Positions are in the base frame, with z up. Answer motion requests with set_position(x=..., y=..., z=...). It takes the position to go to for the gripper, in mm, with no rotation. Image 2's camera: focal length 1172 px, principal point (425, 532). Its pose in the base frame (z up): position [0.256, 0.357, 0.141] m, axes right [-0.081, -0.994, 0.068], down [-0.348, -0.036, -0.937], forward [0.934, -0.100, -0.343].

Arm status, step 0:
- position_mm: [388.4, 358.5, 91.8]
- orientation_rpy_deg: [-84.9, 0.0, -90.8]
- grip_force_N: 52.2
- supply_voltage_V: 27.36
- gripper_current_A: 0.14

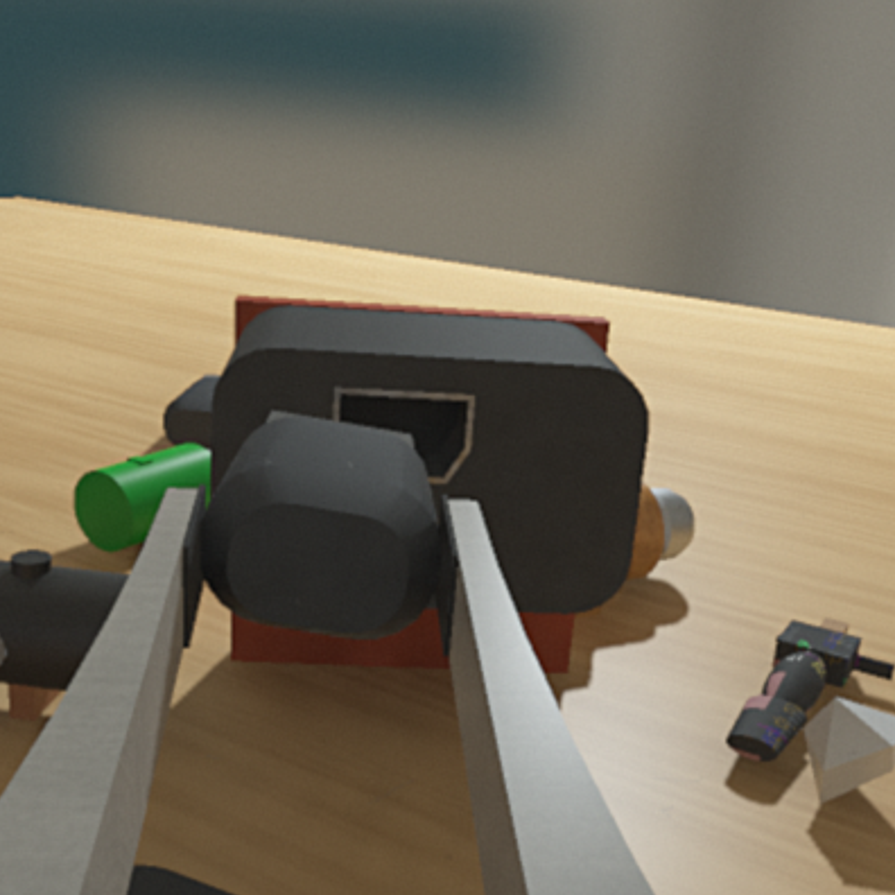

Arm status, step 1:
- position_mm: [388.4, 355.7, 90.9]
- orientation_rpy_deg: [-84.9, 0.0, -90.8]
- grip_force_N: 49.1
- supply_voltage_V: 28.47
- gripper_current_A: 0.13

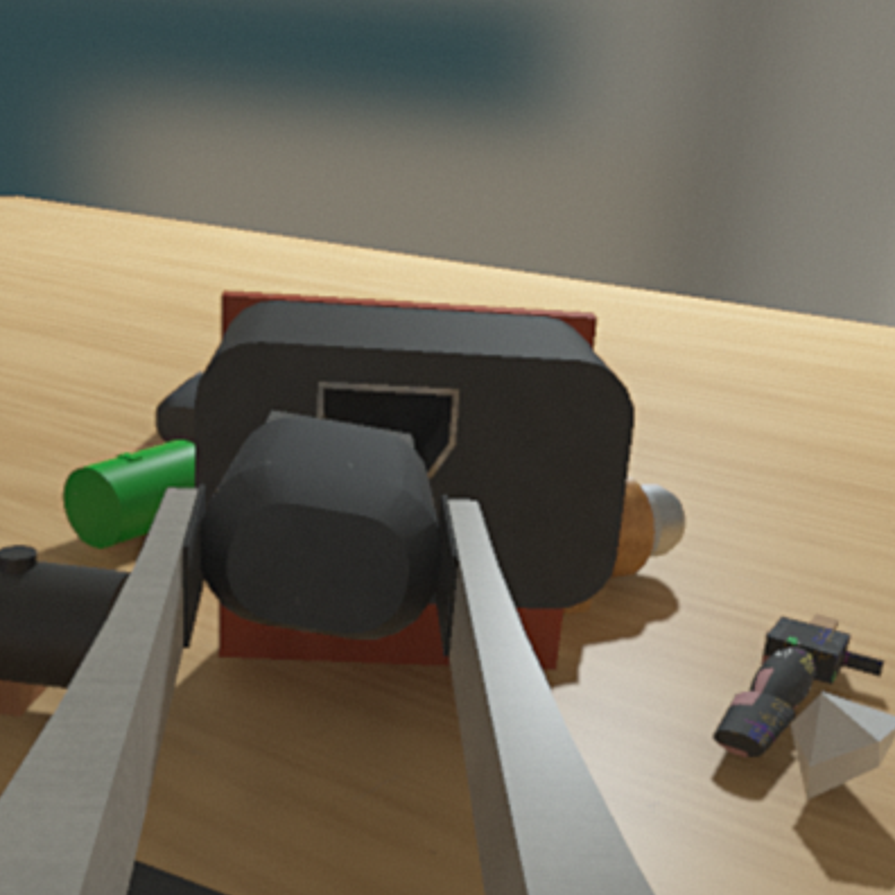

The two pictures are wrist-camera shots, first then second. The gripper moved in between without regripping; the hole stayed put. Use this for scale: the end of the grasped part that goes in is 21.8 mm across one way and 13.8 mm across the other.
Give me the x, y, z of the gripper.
[388.4, 355.7, 90.9]
